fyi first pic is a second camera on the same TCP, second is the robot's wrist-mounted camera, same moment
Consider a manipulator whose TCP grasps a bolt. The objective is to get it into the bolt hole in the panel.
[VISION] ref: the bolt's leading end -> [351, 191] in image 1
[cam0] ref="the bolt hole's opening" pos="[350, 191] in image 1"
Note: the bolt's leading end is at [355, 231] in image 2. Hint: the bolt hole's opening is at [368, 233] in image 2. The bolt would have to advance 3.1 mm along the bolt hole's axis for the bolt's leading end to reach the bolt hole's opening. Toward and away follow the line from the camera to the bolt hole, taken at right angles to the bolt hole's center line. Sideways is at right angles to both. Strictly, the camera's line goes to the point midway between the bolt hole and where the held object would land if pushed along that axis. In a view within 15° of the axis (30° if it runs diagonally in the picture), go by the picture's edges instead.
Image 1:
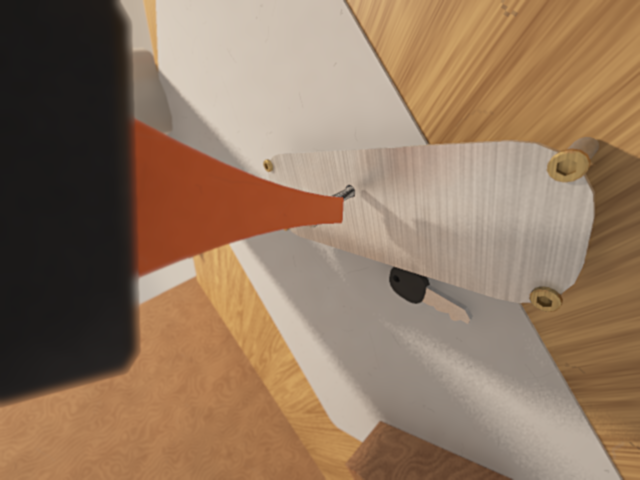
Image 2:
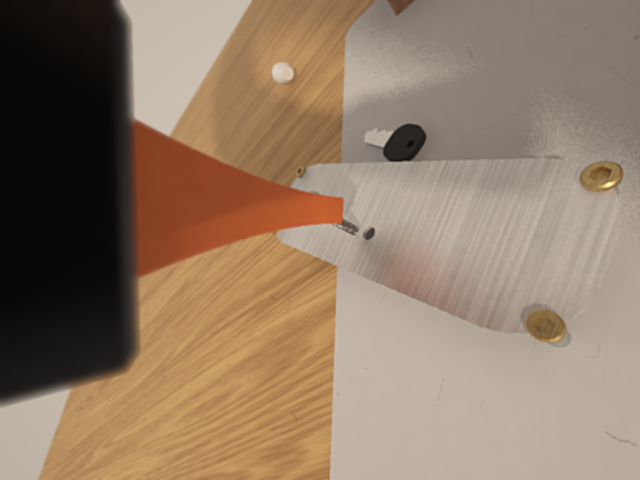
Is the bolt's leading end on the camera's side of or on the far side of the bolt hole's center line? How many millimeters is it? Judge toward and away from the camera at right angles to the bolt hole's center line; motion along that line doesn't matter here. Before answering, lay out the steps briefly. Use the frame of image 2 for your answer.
Image 2: tip at [355, 231], bolt hole at [368, 233]
Image 1: tip at [351, 191], bolt hole at [350, 191]
Let g be the gap along the axis, d the offset away from image 2's camera, and s the offset downward in image 2
s ≈ 2.2 mm
In image 2 it looks 4.7 mm out along the axis: 0.69 g + 0.72 d - 0.01 s = 4.7
In image 1 it looks -0.5 mm out along the axis: 0.74 g - 0.55 d - 0.39 s = -0.5
Solving: g = 3.1 mm, d = 3.6 mm
Answer: 3.6 mm to the far side
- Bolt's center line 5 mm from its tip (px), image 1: [343, 195]
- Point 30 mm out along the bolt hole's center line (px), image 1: [291, 220]
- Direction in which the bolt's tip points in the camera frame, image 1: [0.69, -0.43, 0.58]
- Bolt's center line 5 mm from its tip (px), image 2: [346, 226]
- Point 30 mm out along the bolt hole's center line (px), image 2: [311, 196]
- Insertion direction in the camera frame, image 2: [0.70, 0.36, 0.62]
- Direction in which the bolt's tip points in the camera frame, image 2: [0.74, 0.37, 0.56]
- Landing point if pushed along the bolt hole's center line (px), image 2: [360, 234]
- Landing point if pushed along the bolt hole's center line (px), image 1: [357, 188]
